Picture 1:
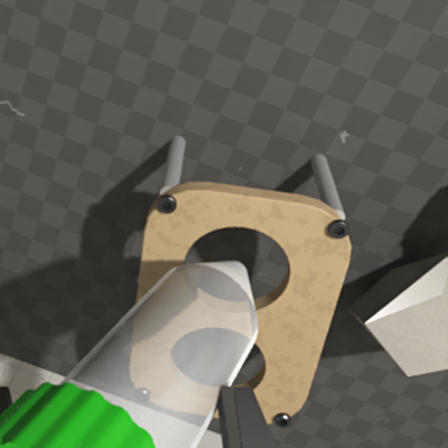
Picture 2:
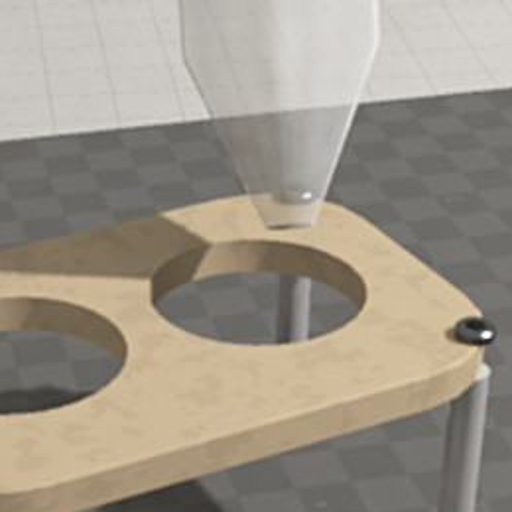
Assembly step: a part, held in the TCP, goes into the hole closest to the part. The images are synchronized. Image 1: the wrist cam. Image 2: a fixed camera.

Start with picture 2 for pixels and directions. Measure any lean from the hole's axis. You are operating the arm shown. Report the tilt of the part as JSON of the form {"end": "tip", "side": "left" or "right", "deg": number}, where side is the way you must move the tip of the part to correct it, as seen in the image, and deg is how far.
{"end": "tip", "side": "left", "deg": 5}
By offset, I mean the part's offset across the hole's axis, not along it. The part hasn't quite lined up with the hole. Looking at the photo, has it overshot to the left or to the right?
It has overshot to the right.
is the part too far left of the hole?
no
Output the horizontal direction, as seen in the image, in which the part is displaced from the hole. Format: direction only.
right
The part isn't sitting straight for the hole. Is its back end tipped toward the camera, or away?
Away
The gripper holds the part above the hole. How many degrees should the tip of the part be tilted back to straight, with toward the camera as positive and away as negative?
-20°
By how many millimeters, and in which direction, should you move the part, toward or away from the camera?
4 mm toward the camera
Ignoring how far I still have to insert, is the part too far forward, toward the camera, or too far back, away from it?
It's too far back.
